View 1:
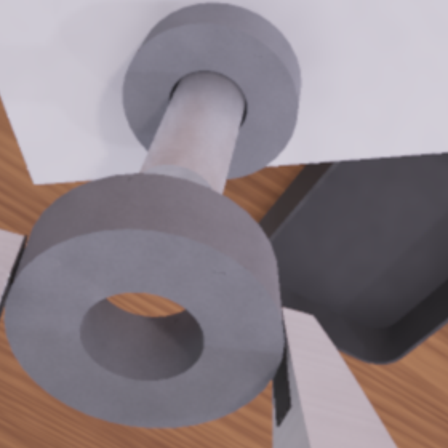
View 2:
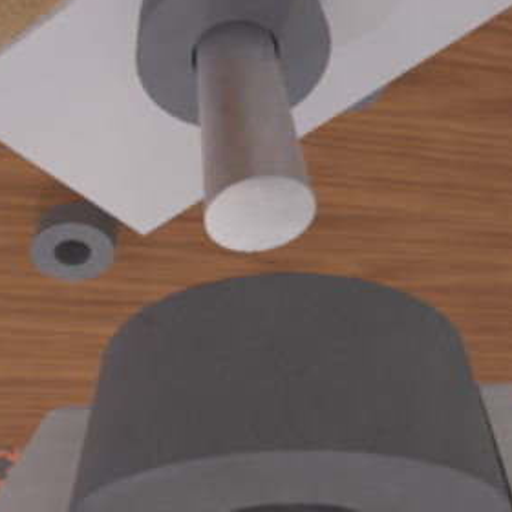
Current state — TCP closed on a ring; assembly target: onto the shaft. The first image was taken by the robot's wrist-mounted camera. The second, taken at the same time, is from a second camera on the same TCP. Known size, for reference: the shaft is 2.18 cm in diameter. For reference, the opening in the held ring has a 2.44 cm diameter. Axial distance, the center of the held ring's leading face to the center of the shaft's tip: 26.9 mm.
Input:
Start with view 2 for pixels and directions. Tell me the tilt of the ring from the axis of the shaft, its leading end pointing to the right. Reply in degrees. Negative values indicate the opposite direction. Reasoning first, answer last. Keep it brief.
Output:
Leading end at [284, 372]
10 mm back along its center line: [287, 458]
If it were straight, that would be at [297, 456]
The difference has a component of 10.8 px to the left
At about 7.44 px/mm, that's 10.8 / 7.44 = 1.5 mm
Its rear end leans asin(1.5 / 10) = 9° that way, so its leading end points to the right
Answer: 9
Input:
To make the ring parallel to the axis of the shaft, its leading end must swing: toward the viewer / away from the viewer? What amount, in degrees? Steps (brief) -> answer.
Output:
If it were straight, the ring would be seen about 66° from end-on
It's seen about 68° from end-on
Its rear end leans 68 - 66 = 2° away from the viewer, so its leading end points toward the viewer
Answer: Away, 2 degrees
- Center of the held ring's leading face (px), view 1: [149, 275]
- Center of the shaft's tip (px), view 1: [174, 201]
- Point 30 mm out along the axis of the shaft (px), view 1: [145, 285]
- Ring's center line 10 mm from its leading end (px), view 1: [144, 310]
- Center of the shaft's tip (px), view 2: [261, 215]
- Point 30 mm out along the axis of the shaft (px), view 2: [289, 395]
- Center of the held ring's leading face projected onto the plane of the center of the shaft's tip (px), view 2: [260, 215]
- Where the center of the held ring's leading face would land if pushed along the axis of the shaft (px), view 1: [174, 202]
